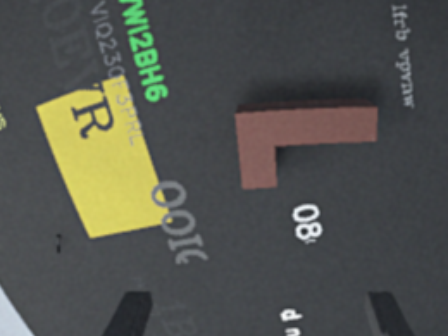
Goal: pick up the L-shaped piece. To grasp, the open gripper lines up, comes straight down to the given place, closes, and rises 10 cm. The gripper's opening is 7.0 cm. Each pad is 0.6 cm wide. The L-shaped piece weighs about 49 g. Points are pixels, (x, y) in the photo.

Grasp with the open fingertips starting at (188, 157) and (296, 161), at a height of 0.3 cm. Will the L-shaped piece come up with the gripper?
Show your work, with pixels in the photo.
Way in: clear.
The fingers overlap it by 2.2 cm from their tips.
Width at the pads: 2.0 cm
Once gripped, the pads press on it head-on.
Weight: about 49 g
Center of mass: (293, 130), 3.1 cm horizontally from the middle of where it's gripped
The pads can hold that.
Answer: Yes.
